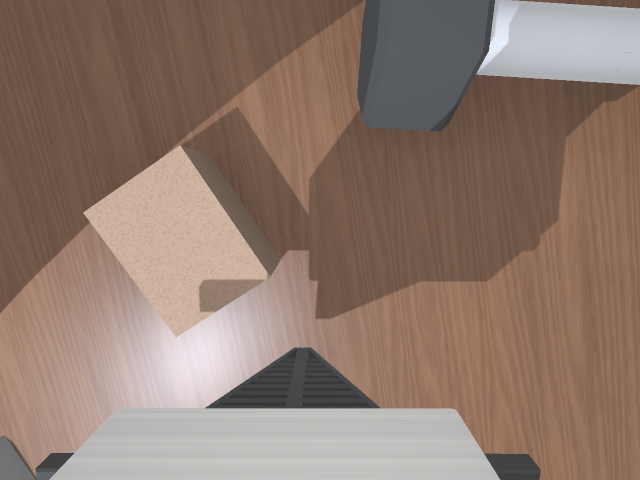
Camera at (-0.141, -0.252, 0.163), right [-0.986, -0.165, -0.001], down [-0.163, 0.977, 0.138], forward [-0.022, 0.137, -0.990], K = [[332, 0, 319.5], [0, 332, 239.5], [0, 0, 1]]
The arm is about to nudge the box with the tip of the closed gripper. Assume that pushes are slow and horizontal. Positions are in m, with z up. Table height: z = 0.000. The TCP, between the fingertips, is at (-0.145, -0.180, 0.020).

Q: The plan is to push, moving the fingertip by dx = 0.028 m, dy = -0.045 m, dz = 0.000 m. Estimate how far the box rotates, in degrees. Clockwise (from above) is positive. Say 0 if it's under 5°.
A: -20

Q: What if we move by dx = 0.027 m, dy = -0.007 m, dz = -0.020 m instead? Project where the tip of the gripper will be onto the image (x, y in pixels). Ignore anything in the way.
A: (255, 313)

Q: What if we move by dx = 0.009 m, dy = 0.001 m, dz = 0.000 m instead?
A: (282, 350)
